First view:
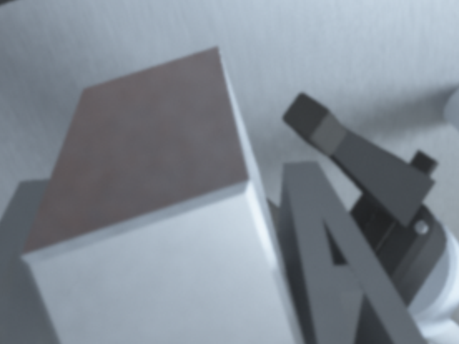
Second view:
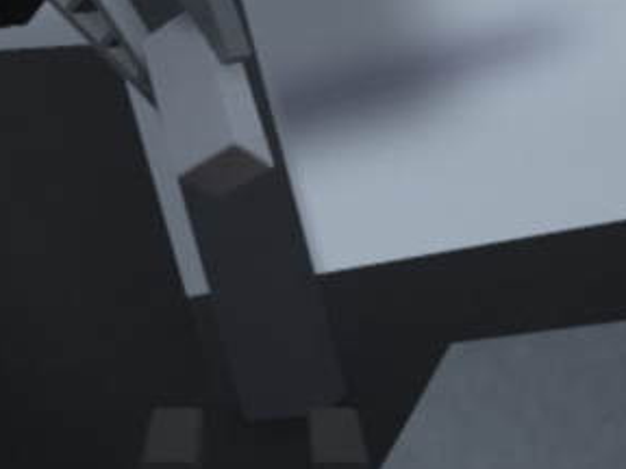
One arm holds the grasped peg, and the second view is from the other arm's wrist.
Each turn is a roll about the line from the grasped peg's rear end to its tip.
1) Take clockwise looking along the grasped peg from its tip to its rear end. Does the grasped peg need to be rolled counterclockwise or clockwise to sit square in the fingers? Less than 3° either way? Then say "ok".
counterclockwise

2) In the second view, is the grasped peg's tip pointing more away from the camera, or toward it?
toward

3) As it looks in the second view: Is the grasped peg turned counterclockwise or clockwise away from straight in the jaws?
clockwise

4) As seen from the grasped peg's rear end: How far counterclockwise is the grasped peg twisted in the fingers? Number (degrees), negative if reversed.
16
